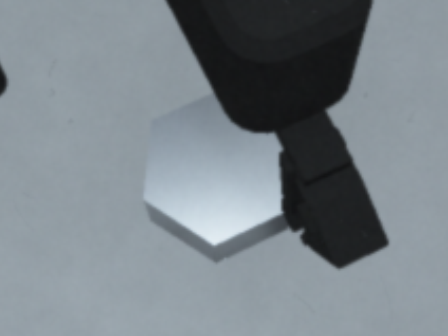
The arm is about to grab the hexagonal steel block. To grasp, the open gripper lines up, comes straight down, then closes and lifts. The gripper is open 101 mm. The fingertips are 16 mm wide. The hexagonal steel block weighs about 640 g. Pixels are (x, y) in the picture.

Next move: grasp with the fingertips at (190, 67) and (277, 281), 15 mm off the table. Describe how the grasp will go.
It's held firmly, and lifts cleanly.
